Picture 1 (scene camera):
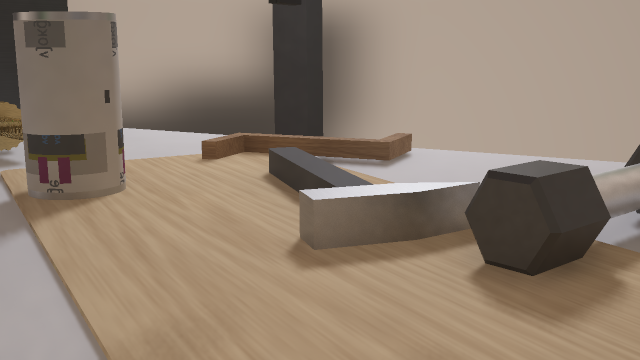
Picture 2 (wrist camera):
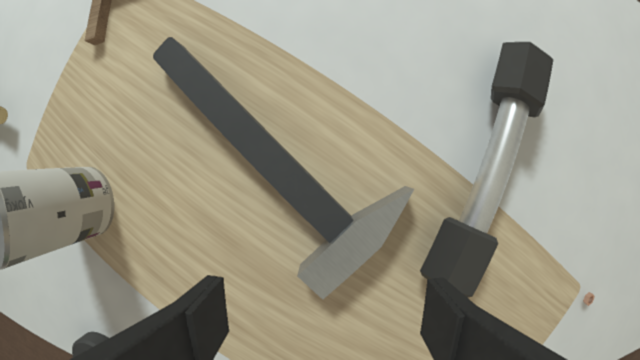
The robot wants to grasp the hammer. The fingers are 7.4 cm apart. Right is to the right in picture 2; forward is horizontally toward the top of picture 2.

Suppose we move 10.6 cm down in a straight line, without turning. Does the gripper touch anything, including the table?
Yes.
